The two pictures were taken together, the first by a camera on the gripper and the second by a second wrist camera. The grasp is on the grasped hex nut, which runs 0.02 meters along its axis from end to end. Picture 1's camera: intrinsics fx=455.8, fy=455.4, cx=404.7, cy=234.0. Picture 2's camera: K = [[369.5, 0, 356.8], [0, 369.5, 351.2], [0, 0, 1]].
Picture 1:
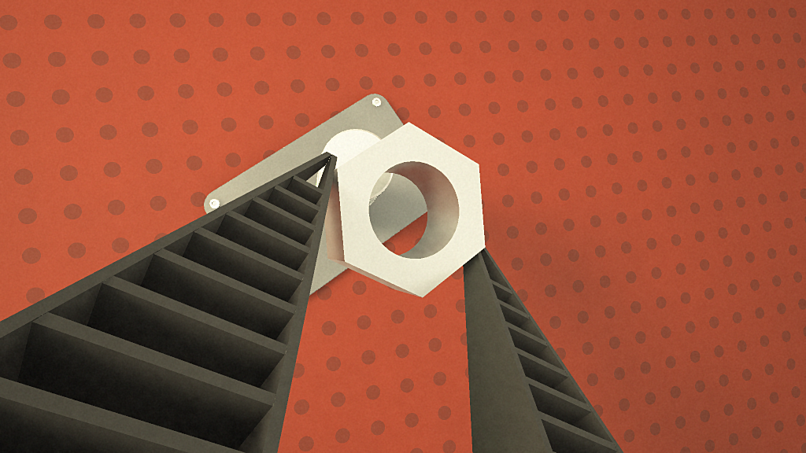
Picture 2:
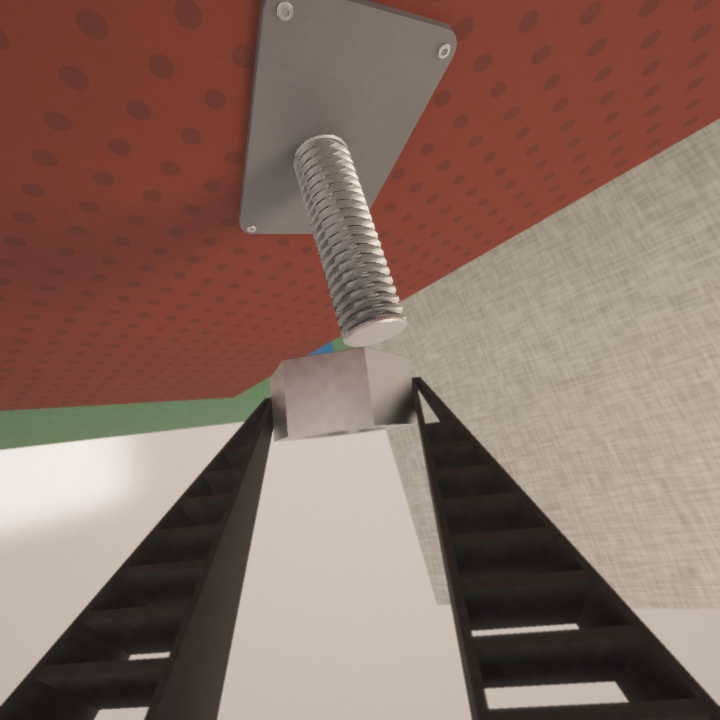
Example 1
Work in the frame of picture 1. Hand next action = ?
Tilt the grasped hex nut's back end 8° to the left and 3° toward the top of the picture, pivoting on its leading end. Shift the grasped hex nut 8.0 mm to the left and 16.9 mm toward the top of the picture. Then push it straight on.

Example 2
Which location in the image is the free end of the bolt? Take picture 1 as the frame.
x=358, y=164

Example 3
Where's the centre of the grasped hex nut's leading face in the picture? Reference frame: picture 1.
x=389, y=214

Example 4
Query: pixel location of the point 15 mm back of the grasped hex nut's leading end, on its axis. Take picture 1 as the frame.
x=407, y=211

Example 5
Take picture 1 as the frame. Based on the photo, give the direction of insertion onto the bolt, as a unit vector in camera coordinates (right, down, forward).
[-0.22, 0.07, 0.97]

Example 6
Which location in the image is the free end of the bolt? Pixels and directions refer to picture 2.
x=375, y=334

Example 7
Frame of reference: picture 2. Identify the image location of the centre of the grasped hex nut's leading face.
x=337, y=366

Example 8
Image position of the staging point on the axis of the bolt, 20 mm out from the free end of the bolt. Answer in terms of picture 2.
x=392, y=389

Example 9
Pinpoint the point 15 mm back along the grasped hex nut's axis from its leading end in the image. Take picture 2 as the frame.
x=342, y=414

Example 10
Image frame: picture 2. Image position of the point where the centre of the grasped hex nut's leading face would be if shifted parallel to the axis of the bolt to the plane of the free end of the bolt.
x=329, y=337

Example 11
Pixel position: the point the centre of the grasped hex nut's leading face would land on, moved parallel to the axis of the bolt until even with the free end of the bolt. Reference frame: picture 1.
x=383, y=218
